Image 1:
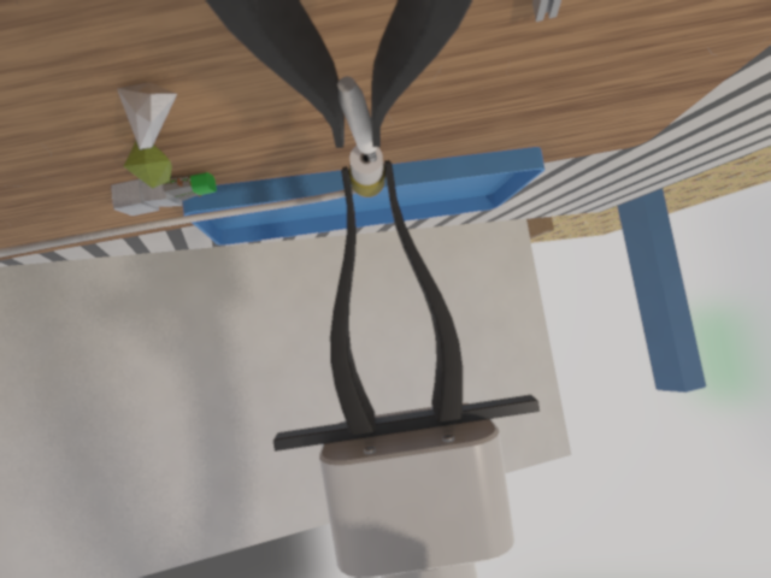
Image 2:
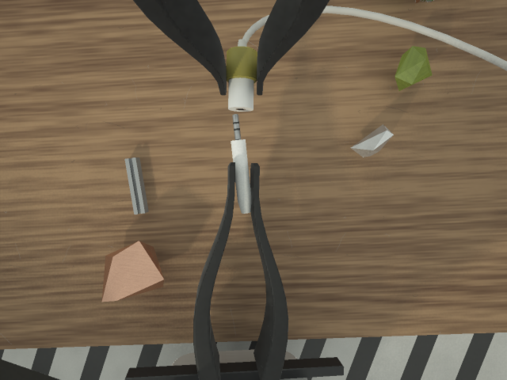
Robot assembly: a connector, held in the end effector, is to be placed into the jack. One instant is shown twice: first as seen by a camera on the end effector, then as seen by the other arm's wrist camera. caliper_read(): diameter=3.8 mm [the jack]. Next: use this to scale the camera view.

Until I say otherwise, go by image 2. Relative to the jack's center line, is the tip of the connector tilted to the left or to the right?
Left
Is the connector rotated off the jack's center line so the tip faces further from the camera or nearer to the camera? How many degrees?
4.1 degrees nearer
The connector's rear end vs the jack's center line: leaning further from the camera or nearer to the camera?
Further
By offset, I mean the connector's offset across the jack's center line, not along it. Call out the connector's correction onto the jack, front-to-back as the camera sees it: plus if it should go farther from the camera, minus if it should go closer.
+2 mm
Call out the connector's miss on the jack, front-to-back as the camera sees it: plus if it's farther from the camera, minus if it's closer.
-2 mm
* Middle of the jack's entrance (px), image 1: [366, 158]
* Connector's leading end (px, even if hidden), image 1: [373, 158]
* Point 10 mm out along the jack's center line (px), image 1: [365, 149]
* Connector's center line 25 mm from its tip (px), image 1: [363, 130]
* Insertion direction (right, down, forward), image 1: [0.00, 0.09, 1.00]
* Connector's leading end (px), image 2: [235, 114]
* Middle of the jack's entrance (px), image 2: [240, 109]
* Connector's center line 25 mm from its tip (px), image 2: [240, 160]
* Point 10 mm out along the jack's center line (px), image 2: [240, 127]
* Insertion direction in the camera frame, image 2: [0.03, -1.00, -0.06]
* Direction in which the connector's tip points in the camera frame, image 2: [-0.11, -0.98, -0.14]
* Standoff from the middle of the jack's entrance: 3 mm
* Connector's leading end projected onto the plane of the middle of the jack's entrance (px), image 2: [235, 108]
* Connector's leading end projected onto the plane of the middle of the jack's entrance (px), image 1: [373, 161]
